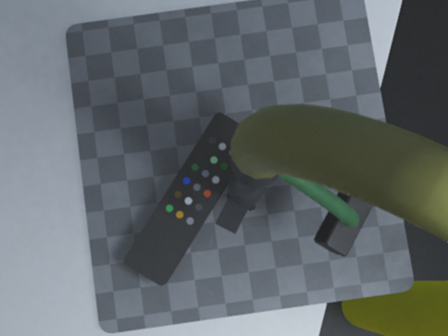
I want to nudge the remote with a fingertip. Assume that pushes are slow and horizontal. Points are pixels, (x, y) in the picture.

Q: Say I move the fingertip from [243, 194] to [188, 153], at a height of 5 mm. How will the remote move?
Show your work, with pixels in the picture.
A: In the picture, it goes mostly left.
The center of mass is at [190, 198].
The push's line passes above the center of mass.
Pushing left, above the center of mass, turns it counterclockwise.
Answer: It slides, and turns counterclockwise by about 35° (seen from above).
